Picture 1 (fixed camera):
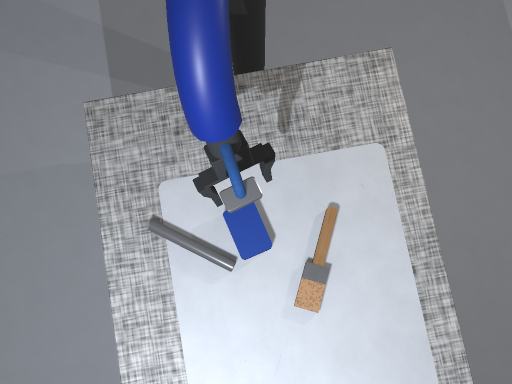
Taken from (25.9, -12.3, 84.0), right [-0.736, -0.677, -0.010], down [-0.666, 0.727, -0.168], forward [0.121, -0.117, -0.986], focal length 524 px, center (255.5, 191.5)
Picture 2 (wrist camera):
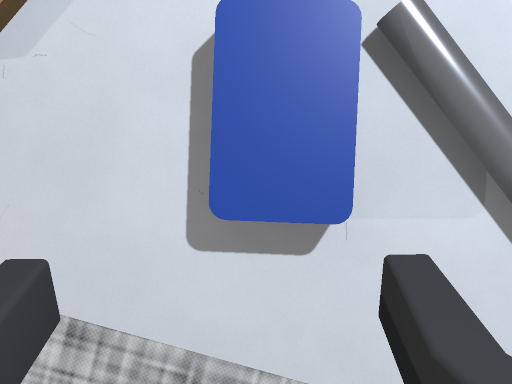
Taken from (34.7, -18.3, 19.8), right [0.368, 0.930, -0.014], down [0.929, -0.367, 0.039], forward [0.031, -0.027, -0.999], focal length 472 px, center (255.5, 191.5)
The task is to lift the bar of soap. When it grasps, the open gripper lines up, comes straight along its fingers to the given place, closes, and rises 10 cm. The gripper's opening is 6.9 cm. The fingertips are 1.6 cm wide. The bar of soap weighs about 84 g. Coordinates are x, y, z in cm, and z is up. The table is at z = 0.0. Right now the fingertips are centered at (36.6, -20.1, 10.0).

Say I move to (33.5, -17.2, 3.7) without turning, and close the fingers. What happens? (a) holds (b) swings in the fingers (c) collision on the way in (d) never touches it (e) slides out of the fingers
d

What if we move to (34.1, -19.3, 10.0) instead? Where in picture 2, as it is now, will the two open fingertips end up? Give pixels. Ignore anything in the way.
(43, 168) and (372, 163)

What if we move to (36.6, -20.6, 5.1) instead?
(107, 259) and (327, 256)

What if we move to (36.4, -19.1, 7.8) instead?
(124, 250) and (394, 247)
